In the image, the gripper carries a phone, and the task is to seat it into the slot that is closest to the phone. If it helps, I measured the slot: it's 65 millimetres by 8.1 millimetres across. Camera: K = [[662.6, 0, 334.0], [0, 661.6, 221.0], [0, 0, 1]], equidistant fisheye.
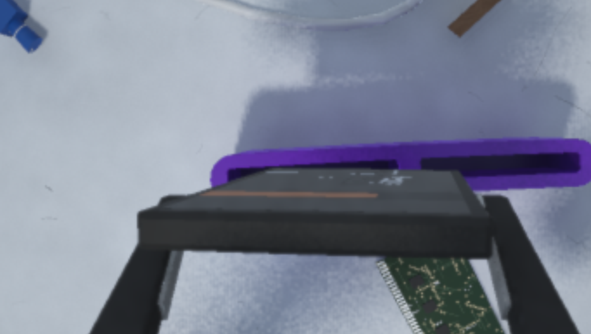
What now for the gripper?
Swing the phone's tail end 9° right, pivoting on its tip. Roll it 3° counterclockwise, as seen from its tail end. Move the phone 17.5 mm left. Then slide it straight in.
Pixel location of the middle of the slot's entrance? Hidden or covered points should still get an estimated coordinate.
(312, 174)
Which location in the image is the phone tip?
(363, 179)
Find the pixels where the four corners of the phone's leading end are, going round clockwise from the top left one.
(273, 171), (456, 173), (456, 188), (273, 185)
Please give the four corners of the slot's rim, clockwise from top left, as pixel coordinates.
(227, 168), (398, 159), (399, 180), (228, 190)
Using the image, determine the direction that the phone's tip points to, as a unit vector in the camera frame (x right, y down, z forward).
[0.13, -0.15, 0.98]
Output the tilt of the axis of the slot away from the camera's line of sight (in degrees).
4°
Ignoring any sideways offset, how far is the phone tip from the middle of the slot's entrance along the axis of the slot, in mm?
Hard to tell from nearly end-on: probably 13 to 39 mm. A side view would help.
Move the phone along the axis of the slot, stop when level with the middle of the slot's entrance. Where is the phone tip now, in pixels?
(359, 174)
